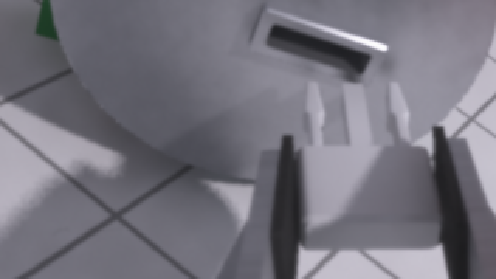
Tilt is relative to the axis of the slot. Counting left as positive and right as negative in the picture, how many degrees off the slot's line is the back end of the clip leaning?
-3°

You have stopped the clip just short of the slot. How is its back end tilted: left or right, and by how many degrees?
Right, 3°

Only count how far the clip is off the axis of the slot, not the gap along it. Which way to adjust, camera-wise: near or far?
Near.

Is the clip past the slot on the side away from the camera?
Yes

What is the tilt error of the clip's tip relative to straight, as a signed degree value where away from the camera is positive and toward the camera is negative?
+4°

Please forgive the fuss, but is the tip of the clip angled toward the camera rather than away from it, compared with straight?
No

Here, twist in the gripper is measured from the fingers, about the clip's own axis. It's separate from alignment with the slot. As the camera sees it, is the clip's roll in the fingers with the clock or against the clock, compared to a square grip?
with the clock

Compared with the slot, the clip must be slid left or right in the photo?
Left

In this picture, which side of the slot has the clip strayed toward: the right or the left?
It has strayed toward the right.

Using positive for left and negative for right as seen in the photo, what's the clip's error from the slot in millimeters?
-6.4 mm

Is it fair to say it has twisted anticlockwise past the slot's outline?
Yes

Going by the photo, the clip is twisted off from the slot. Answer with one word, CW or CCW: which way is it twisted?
CCW
